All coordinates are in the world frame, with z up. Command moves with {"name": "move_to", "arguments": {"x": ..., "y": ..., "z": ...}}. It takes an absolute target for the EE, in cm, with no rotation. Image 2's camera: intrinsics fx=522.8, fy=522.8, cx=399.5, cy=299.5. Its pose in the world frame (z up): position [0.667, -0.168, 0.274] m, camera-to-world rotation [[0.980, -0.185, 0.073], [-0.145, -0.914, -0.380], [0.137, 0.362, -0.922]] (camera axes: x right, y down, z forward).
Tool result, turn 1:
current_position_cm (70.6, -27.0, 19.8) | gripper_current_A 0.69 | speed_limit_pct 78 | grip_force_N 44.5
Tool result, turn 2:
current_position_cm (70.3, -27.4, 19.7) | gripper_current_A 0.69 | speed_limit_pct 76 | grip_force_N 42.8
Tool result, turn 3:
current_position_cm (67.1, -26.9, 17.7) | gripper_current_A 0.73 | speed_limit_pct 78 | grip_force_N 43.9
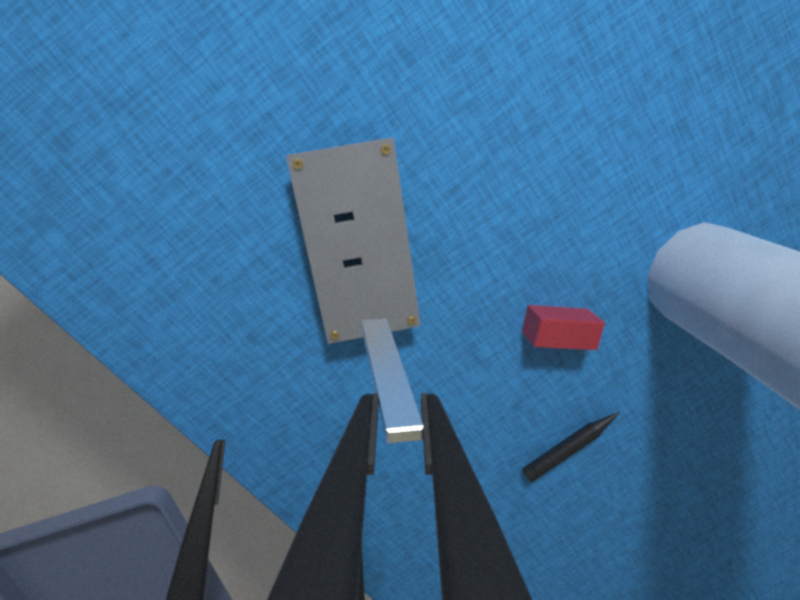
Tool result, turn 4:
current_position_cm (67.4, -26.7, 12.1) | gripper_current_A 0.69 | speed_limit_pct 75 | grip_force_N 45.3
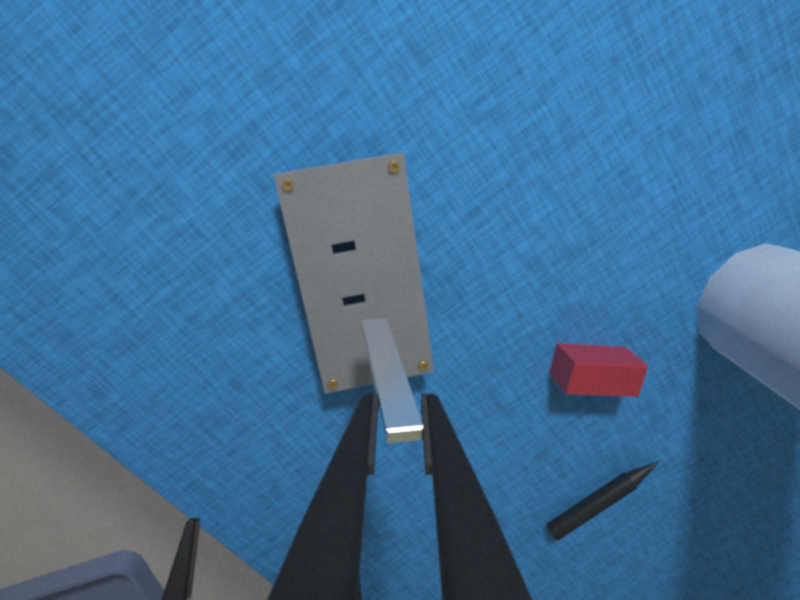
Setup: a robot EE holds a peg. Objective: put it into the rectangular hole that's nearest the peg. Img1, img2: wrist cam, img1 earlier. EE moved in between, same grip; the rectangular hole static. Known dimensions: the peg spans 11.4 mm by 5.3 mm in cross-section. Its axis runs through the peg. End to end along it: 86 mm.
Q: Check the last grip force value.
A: 45.3 N
